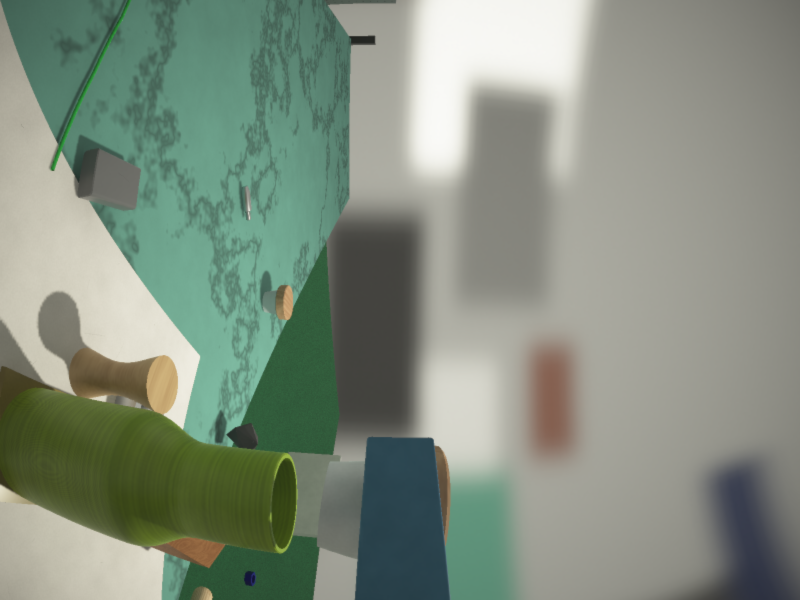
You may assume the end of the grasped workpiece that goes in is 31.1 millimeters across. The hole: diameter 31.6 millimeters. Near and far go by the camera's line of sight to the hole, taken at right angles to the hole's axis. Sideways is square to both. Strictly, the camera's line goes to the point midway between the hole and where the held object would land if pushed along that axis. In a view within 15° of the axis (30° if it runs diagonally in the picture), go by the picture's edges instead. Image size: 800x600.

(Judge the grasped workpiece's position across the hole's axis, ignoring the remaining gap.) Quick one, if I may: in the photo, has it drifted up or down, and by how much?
Up, 0.9 mm

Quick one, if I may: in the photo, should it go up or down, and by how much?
Down, 0.9 mm

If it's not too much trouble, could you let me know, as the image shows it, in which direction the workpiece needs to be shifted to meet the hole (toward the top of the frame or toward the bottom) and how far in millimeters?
Toward the bottom of the frame, 0.9 mm

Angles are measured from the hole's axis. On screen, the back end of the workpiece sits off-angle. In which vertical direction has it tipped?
Down

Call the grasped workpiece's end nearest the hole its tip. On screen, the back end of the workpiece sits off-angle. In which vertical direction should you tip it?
Up

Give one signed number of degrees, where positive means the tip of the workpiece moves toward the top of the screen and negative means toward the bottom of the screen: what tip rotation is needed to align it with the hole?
-6

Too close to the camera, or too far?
Too close.

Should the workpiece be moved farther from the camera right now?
Yes

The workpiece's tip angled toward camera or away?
toward

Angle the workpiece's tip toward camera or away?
away

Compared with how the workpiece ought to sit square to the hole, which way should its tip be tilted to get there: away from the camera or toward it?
Away from the camera
